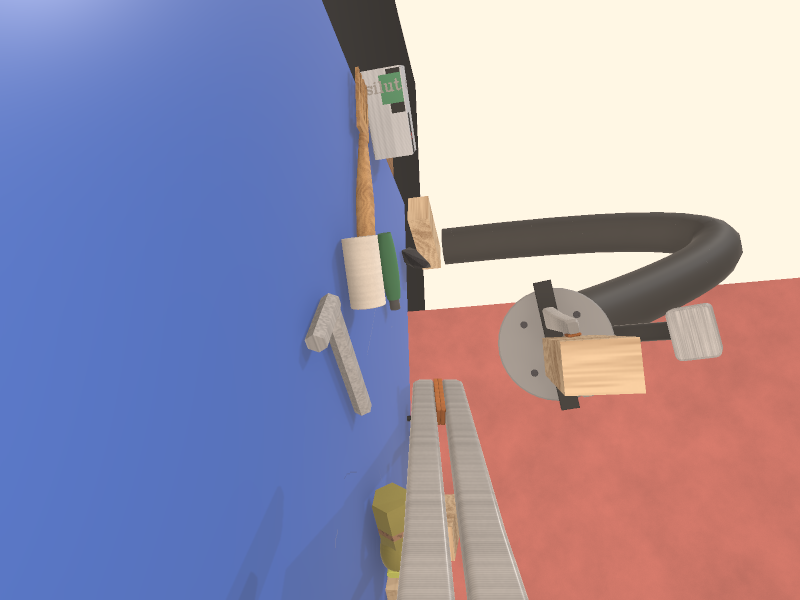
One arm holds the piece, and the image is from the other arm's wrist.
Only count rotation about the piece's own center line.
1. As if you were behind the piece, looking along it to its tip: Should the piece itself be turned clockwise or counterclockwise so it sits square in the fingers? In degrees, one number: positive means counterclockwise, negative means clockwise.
-7
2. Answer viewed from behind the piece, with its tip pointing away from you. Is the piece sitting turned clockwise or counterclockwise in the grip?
Counterclockwise
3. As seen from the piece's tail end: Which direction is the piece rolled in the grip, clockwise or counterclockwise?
Counterclockwise
